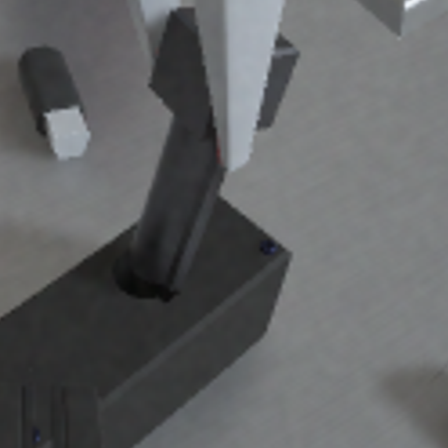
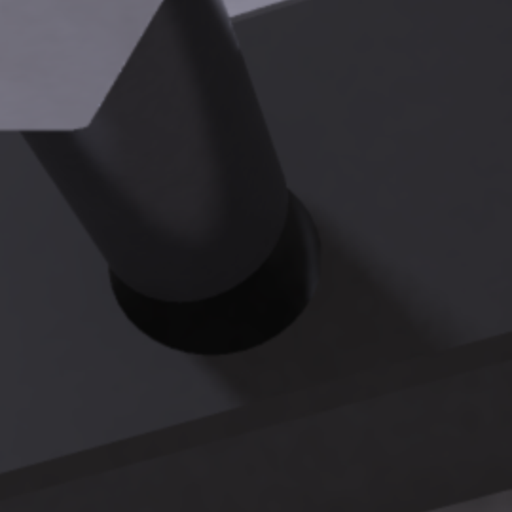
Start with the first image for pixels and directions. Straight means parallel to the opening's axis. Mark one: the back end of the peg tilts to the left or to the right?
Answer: right

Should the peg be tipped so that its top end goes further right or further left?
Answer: left

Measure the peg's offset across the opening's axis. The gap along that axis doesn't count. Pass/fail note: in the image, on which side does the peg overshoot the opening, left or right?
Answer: Right

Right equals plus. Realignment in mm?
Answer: -2.5 mm

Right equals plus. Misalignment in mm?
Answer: 2.5 mm

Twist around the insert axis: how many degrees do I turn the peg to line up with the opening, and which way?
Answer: 13°, counterclockwise

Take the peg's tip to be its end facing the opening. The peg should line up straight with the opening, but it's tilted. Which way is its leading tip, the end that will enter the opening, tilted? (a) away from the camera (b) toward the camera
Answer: b

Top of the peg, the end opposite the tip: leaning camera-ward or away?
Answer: Away
